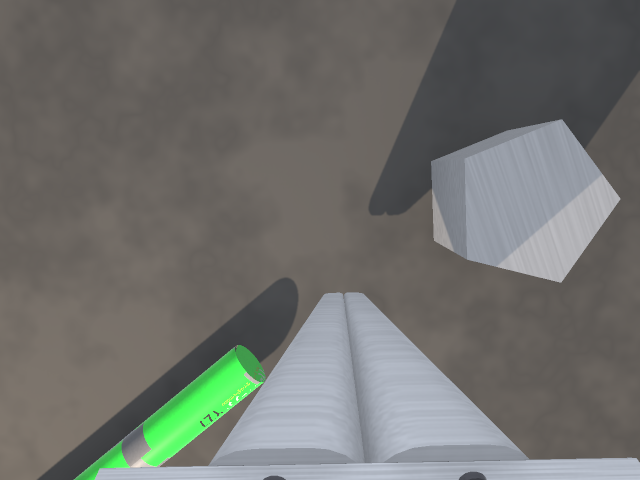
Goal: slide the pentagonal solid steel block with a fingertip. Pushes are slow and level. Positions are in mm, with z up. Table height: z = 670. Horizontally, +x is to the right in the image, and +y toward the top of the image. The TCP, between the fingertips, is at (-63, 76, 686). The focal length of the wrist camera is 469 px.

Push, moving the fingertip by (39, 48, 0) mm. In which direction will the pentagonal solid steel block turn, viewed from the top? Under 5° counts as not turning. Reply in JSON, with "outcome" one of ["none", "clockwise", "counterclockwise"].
{"outcome": "clockwise"}

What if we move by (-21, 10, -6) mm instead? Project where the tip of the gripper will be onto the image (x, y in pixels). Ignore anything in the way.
(279, 265)

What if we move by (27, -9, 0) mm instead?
(423, 322)

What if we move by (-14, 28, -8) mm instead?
(300, 210)

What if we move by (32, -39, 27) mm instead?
(462, 455)
